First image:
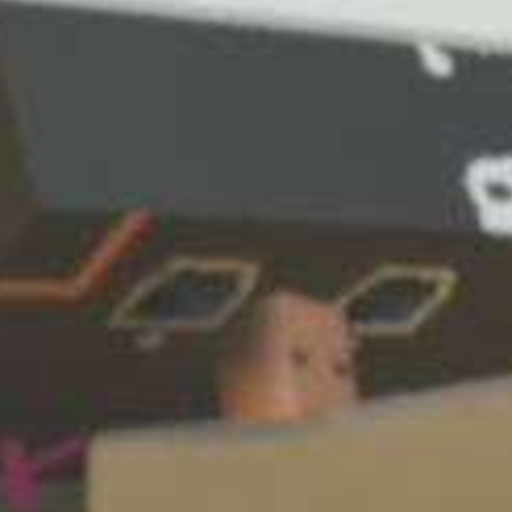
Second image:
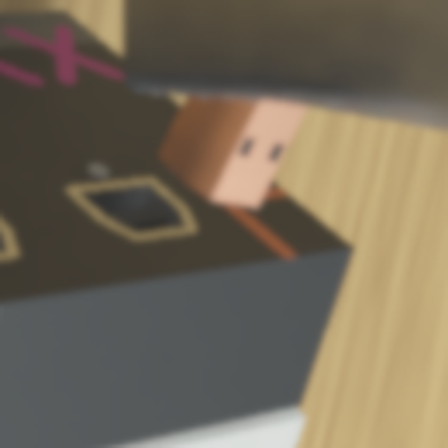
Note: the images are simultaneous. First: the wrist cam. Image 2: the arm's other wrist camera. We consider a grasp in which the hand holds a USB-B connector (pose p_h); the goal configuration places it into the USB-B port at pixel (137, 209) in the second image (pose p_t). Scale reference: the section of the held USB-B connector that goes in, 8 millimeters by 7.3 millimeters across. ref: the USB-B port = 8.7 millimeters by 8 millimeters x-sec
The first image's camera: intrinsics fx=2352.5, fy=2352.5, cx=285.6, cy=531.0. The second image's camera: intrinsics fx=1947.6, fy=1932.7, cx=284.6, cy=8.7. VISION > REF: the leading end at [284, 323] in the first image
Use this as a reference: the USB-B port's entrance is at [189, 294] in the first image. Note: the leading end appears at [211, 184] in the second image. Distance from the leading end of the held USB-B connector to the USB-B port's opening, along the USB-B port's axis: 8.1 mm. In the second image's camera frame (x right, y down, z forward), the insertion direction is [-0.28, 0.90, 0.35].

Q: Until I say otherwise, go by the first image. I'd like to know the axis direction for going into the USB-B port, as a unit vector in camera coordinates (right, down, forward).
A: [-0.28, -0.90, 0.35]
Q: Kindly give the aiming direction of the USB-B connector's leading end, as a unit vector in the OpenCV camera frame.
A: [-0.11, -0.88, 0.47]
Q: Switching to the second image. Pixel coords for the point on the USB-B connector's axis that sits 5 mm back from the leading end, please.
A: [235, 136]
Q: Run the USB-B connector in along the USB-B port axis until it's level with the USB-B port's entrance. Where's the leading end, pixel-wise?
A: [187, 262]
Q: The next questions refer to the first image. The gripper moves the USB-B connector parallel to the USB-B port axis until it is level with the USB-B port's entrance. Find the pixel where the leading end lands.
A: [255, 232]
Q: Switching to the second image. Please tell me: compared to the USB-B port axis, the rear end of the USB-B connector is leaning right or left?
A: Right
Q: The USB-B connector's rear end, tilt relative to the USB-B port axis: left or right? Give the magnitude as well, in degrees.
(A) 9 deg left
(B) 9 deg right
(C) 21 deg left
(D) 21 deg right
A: B
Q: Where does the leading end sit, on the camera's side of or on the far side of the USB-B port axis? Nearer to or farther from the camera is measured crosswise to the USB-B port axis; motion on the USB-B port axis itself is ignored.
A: Camera's side
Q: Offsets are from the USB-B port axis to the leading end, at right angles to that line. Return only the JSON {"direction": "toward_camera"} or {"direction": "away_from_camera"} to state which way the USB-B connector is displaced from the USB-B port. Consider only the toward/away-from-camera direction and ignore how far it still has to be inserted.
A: {"direction": "toward_camera"}
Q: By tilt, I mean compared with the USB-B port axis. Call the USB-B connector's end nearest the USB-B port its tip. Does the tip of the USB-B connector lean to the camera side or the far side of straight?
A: It leans to the camera side, by 7°.
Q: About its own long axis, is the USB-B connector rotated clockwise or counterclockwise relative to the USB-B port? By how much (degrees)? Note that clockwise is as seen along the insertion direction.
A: 4 deg clockwise
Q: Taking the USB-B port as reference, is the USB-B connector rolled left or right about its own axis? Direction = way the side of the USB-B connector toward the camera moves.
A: Left
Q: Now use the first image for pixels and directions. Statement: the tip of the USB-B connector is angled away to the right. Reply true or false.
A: true
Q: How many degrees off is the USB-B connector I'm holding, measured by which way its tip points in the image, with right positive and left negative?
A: 9°
